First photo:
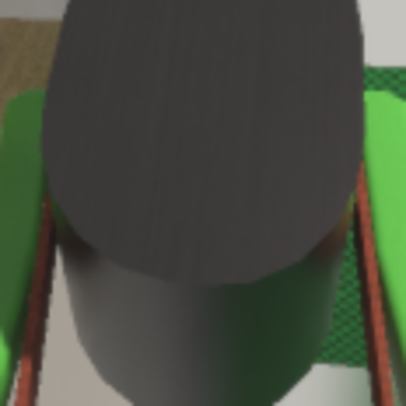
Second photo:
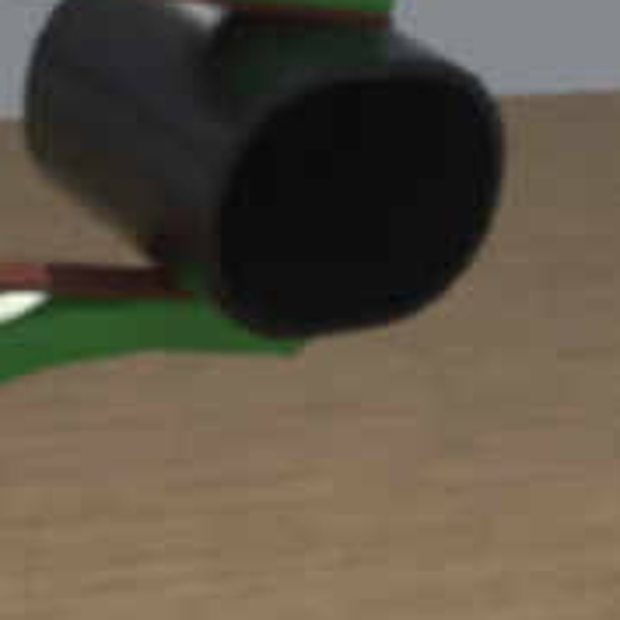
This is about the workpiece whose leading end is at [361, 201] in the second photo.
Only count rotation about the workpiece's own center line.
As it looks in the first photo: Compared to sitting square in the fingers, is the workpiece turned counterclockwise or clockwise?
Clockwise
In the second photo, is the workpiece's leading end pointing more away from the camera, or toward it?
Toward
